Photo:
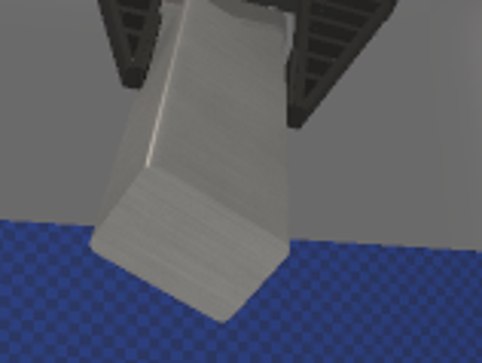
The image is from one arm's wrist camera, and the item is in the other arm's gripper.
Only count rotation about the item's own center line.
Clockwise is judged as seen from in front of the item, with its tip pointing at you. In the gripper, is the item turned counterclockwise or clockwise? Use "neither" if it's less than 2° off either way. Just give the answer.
clockwise

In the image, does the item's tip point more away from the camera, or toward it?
toward

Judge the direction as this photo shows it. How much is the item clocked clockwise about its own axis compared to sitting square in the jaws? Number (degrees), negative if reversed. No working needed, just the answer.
20

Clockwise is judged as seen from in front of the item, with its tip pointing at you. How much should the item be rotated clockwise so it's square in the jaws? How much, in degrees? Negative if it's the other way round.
-20

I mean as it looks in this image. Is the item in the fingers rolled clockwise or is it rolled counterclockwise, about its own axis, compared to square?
clockwise
